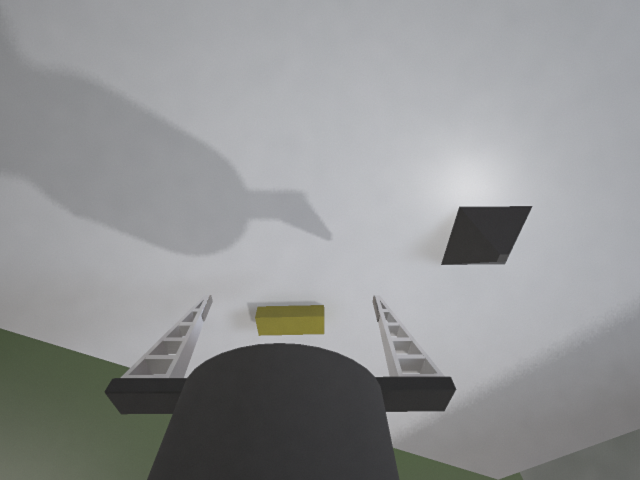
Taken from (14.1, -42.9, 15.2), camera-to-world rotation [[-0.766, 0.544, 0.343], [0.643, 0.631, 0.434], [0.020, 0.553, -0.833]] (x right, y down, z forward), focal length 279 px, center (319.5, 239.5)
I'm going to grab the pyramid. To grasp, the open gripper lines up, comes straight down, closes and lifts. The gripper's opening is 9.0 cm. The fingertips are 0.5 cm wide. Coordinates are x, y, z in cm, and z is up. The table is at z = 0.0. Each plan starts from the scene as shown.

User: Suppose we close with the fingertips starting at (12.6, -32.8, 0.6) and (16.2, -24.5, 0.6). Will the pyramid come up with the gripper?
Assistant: No

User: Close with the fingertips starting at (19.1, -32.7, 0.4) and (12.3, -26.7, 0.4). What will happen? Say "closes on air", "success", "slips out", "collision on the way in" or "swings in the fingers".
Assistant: collision on the way in
